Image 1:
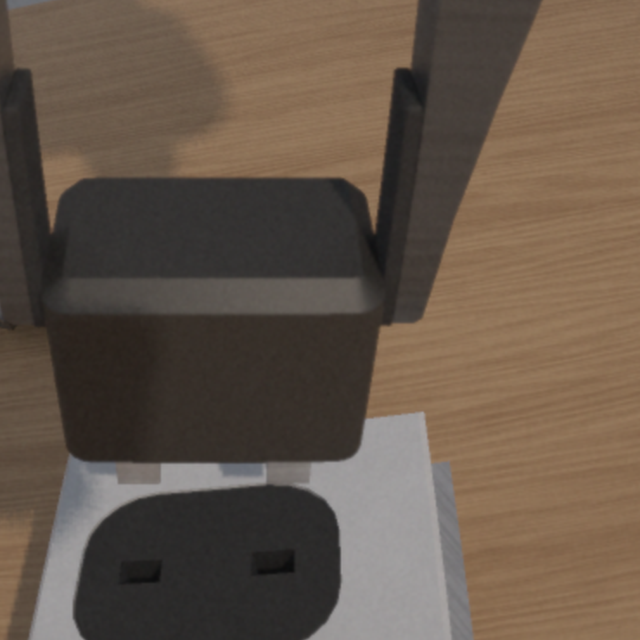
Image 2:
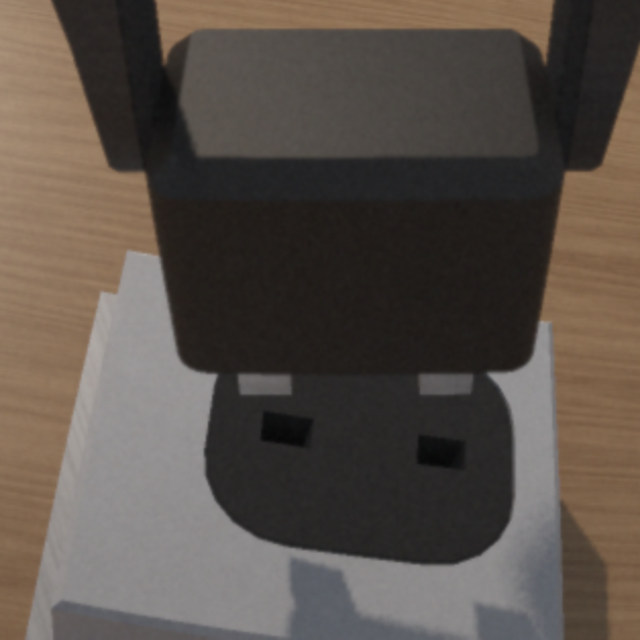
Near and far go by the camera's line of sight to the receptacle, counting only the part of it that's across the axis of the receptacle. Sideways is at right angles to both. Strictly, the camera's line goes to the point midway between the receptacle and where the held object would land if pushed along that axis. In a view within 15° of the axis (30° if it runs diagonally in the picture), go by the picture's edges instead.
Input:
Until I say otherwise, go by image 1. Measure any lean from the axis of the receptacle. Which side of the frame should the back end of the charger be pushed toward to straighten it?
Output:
Left

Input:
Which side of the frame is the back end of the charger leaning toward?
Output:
Right

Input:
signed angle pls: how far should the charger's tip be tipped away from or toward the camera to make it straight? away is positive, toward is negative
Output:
-8°

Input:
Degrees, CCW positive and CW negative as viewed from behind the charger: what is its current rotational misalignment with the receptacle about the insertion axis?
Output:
3°

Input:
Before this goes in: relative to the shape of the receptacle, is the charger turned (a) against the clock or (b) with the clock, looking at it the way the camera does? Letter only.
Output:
a

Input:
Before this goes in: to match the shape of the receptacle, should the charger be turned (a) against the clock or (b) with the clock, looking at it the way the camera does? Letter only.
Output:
b

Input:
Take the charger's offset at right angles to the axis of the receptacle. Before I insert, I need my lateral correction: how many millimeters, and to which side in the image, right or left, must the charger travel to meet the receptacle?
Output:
6 mm, left

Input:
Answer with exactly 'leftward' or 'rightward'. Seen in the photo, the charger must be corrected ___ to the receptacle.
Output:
leftward

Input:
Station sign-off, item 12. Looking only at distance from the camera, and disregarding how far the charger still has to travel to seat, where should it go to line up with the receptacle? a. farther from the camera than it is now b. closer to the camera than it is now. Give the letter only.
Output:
b

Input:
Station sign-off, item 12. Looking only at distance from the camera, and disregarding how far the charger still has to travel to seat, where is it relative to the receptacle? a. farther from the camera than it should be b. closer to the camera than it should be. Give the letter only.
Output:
a

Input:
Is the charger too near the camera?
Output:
No
